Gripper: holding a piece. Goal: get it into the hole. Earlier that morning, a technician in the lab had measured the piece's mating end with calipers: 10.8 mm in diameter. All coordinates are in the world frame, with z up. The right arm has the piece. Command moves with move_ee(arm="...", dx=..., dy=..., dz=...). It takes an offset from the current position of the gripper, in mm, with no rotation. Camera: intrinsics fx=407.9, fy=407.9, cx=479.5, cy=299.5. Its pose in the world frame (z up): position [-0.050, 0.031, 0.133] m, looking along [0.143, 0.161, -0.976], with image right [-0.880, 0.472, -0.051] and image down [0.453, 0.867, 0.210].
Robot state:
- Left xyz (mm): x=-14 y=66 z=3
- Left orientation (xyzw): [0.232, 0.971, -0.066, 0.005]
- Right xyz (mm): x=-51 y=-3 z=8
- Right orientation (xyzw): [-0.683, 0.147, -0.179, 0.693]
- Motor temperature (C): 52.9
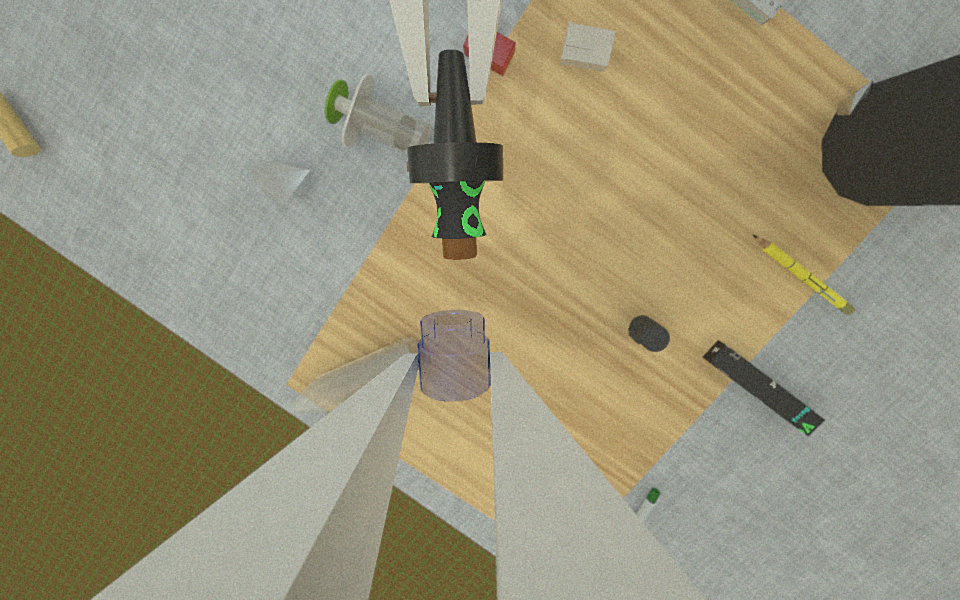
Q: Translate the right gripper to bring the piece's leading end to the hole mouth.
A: move_ee(arm="right", dx=12, dy=17, dz=-1)
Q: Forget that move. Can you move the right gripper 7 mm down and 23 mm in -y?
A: move_ee(arm="right", dx=0, dy=-23, dz=-7)
